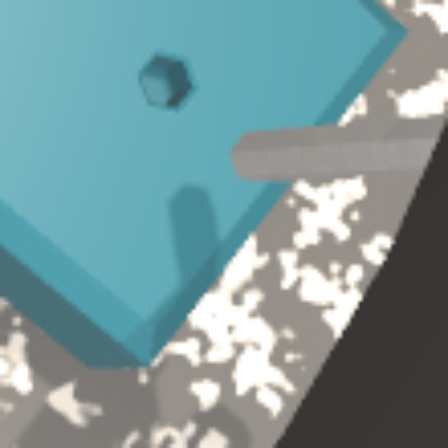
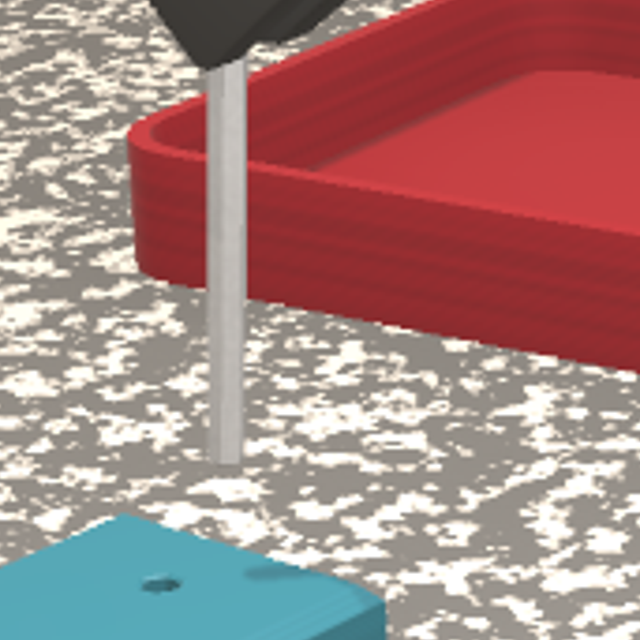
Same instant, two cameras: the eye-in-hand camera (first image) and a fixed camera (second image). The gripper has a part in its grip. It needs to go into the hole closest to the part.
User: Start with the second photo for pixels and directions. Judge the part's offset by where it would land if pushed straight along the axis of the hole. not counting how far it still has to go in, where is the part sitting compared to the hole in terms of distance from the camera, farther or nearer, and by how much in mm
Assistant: farther, 1 mm

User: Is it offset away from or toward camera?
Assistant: Away

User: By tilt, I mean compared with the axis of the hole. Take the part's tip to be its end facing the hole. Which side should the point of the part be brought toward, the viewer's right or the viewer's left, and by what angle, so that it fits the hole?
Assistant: The viewer's right, 4°

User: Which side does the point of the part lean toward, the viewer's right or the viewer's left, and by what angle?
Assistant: The viewer's left, 4°

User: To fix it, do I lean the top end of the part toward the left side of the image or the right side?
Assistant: Left side

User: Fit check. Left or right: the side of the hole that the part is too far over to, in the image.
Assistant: Right

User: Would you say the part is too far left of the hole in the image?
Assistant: No

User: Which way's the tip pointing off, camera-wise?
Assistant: Toward the camera.

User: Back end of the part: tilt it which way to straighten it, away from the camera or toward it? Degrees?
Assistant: Toward the camera, 4°

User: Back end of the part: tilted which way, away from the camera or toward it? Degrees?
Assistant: Away from the camera, 4°
